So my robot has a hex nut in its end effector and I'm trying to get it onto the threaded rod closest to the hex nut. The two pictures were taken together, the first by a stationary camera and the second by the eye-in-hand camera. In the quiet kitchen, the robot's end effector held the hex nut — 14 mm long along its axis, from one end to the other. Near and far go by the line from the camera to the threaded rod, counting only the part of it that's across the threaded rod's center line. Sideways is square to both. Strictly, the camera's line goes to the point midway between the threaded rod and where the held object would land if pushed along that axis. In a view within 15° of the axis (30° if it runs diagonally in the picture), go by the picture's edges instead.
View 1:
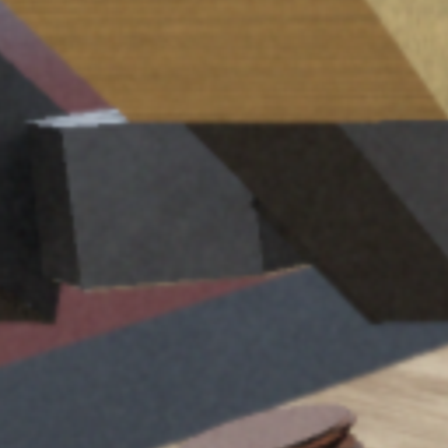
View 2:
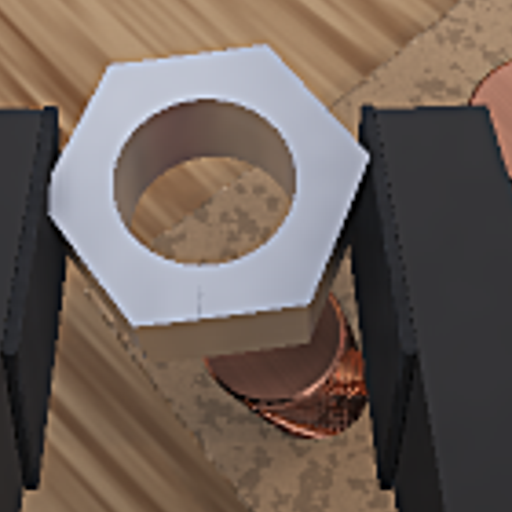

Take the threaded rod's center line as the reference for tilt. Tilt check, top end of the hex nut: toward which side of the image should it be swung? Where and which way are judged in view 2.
Left

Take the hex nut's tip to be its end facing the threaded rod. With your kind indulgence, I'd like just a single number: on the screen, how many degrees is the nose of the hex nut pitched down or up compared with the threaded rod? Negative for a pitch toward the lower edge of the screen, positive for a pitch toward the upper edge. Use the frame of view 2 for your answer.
-6°

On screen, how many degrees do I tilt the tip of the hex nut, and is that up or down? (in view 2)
6°, up

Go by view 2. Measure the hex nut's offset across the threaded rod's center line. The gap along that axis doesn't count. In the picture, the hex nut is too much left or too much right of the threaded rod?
Too much left

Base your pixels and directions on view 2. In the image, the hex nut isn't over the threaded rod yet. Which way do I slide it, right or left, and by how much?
Right, 3.7 mm

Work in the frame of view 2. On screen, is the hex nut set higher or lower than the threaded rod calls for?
higher

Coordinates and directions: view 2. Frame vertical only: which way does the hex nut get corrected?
Toward the bottom
